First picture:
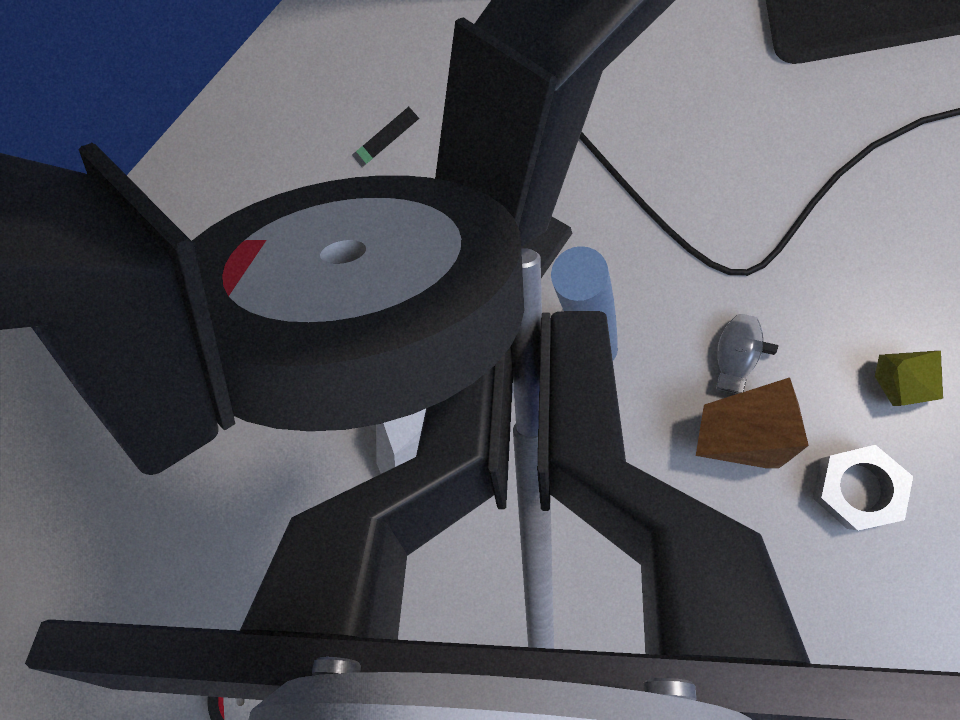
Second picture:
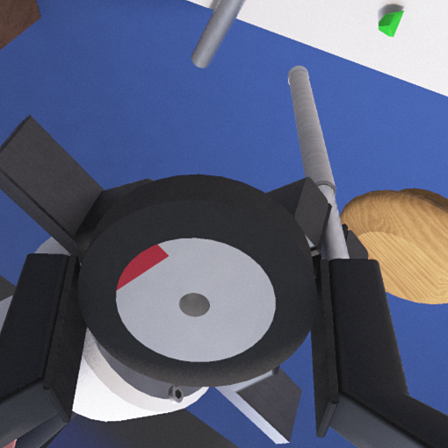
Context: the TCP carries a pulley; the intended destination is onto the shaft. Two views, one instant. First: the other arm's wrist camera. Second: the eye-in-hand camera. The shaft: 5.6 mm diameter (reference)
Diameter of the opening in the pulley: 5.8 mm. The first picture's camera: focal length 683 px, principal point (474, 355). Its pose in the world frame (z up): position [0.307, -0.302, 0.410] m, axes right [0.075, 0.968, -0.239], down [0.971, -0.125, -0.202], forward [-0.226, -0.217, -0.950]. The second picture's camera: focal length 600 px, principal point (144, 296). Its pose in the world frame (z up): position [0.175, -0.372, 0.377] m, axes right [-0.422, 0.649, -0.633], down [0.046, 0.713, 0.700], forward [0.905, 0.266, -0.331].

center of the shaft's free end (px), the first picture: (522, 256)
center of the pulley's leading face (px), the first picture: (358, 316)
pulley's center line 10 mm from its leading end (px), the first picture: (343, 252)
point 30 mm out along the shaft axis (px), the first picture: (512, 54)
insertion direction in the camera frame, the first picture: [0.08, 0.78, 0.63]
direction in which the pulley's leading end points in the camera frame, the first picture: [0.08, 0.78, 0.63]
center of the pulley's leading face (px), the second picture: (197, 273)
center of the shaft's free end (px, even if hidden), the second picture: (340, 284)
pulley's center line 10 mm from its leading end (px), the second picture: (194, 304)
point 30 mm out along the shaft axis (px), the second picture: (363, 394)
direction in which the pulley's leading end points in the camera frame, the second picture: [0.13, -0.62, 0.77]
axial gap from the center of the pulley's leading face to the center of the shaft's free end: 3.0 mm
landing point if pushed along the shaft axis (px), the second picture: (198, 265)
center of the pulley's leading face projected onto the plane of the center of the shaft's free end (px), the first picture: (362, 334)
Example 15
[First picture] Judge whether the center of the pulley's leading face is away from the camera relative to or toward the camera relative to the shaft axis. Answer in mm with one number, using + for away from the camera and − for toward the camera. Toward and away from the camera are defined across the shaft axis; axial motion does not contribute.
-15.2
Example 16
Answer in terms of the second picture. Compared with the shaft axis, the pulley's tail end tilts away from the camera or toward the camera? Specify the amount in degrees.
0°
